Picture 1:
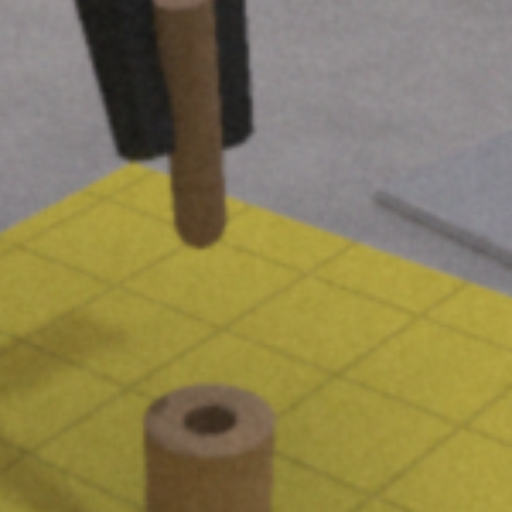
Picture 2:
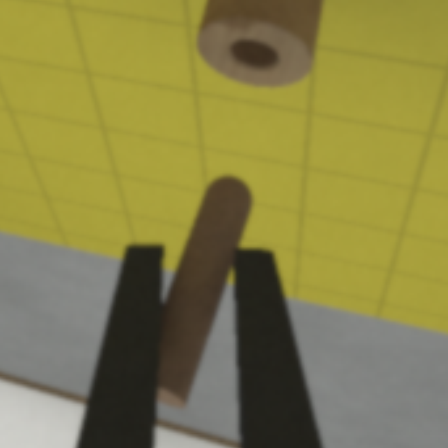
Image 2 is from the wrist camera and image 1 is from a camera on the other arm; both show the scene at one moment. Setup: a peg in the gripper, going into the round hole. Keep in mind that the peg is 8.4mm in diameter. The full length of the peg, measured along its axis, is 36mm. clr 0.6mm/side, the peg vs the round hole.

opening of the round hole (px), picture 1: (209,417)
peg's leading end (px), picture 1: (202,244)
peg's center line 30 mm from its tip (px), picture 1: (186,40)
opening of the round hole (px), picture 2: (253,55)
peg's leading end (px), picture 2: (235,179)
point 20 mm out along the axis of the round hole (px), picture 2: (232,147)
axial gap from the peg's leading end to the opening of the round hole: 27.7 mm
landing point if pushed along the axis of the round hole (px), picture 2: (264,46)
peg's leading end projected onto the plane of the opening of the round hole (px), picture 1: (201,405)

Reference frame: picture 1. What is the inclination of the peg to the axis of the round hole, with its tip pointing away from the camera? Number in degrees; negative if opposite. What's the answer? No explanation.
5

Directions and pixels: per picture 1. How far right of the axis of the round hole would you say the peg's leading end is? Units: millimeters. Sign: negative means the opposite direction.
-1.5

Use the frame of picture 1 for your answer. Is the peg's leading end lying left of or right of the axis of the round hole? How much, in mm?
left, 1.5 mm

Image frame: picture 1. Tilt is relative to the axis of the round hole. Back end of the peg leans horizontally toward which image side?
Left

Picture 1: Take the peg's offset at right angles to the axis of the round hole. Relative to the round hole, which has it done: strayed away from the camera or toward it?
away

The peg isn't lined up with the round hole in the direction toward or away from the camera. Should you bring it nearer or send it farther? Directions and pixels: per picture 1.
Nearer

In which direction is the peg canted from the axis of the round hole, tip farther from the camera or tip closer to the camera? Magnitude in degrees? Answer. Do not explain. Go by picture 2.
0°
